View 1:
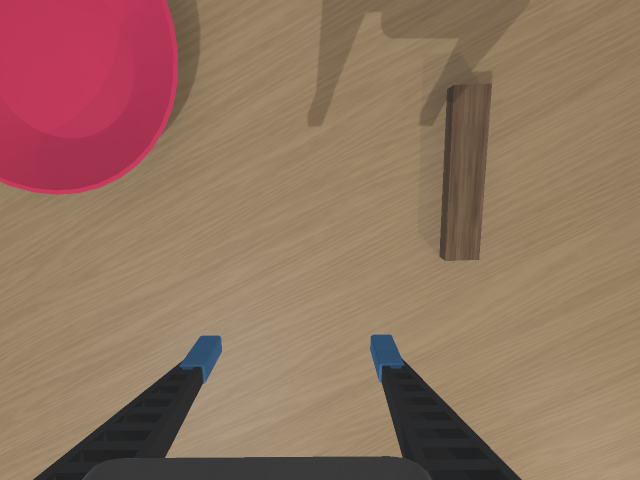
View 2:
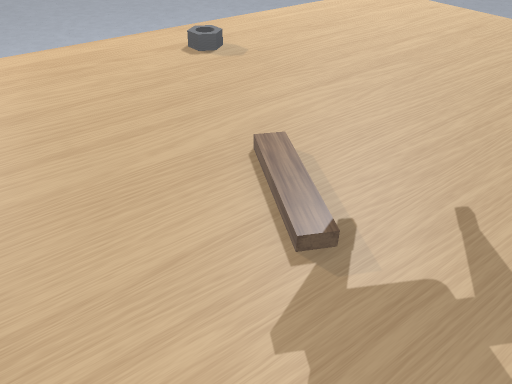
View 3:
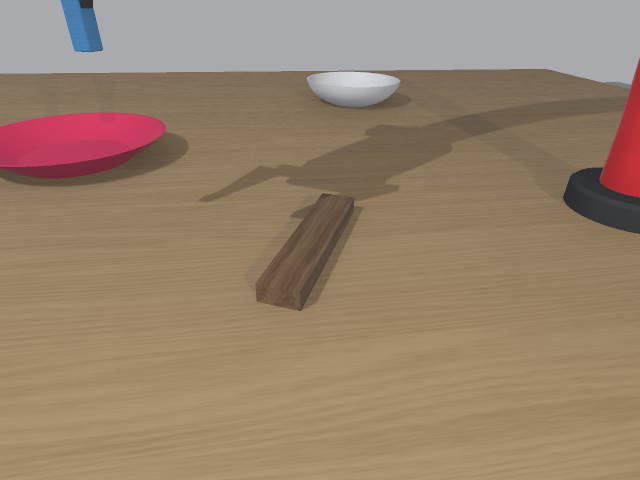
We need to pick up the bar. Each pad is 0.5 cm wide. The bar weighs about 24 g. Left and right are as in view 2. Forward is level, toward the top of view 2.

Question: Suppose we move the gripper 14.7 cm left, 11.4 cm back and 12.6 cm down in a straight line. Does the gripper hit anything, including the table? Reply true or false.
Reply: true
